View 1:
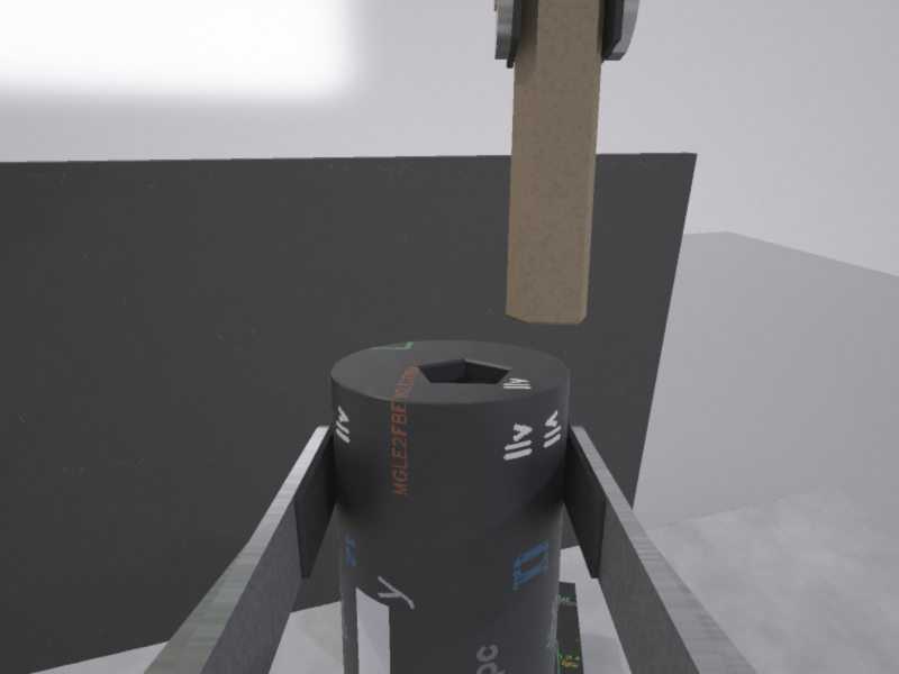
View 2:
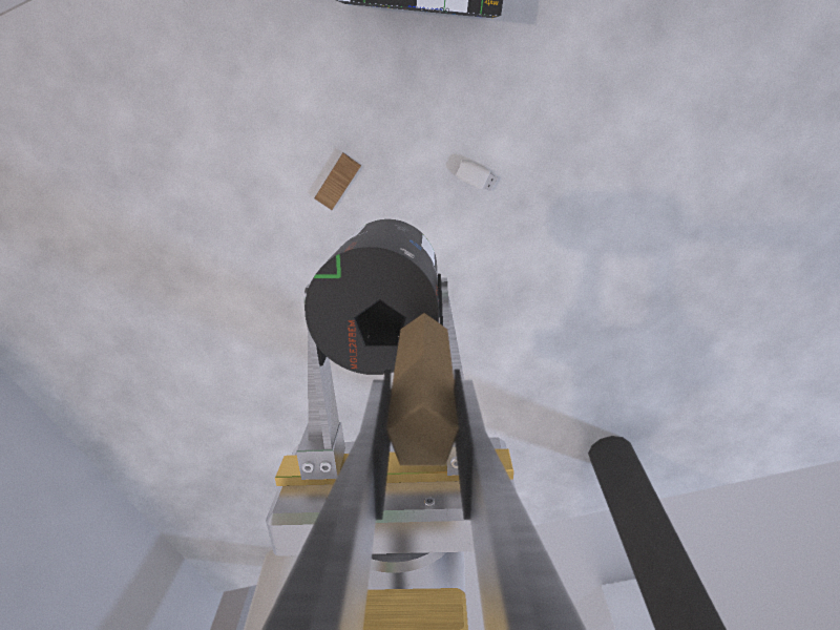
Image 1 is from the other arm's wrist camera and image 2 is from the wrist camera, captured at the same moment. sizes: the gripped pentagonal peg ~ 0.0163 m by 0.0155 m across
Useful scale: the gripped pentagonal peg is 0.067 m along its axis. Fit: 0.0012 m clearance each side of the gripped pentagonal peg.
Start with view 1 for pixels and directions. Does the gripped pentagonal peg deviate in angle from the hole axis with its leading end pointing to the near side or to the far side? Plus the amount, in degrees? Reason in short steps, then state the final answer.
If it were straight, the gripped pentagonal peg would be seen about 80° from end-on
It's seen about 82° from end-on
Its back end leans 82 - 80 = 2° to the far side, so its leading end points to the near side
Answer: 2 degrees to the near side

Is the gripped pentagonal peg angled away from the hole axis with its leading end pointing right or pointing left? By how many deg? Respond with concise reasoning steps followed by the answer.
Leading end at (547, 319)
50 mm back along its center line: (560, 48)
If it were straight, that would be at (559, 46)
The difference has a component of 2.1 px right
At about 5.6 px/mm, that's 2.1 / 5.6 = 0.4 mm
Its back end leans asin(0.4 / 50) = 0° that way
Answer: 0 degrees
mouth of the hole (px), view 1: (464, 371)
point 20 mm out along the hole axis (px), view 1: (465, 272)
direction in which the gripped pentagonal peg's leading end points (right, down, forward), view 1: [-0.01, 0.98, 0.18]
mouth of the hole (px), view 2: (380, 326)
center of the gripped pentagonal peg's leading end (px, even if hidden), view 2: (424, 335)
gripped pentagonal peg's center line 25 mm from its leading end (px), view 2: (423, 364)
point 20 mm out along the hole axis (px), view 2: (374, 347)
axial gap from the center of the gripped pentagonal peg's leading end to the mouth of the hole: 10.9 mm
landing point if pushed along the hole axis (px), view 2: (424, 325)
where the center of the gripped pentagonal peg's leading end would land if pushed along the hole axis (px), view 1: (545, 371)

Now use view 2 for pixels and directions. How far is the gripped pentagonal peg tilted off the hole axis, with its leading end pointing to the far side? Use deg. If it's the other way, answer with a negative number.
+1
